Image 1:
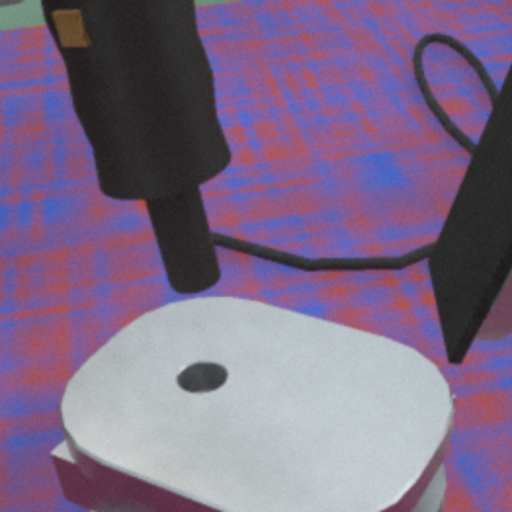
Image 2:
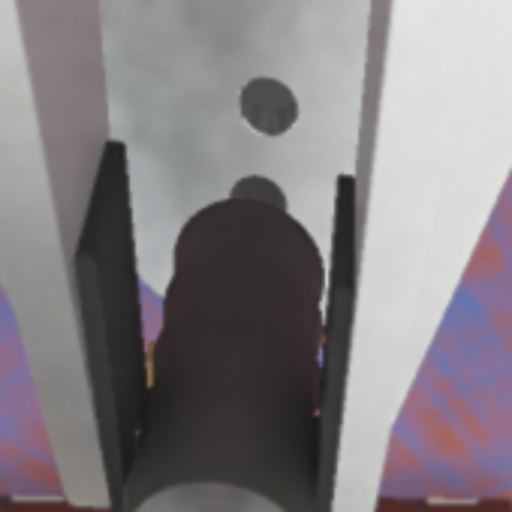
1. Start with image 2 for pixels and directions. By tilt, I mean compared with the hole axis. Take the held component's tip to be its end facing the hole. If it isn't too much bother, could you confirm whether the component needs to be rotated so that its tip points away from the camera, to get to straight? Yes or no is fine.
No

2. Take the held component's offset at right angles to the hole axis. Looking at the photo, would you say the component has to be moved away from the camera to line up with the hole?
No

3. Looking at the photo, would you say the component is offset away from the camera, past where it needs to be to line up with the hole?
Yes
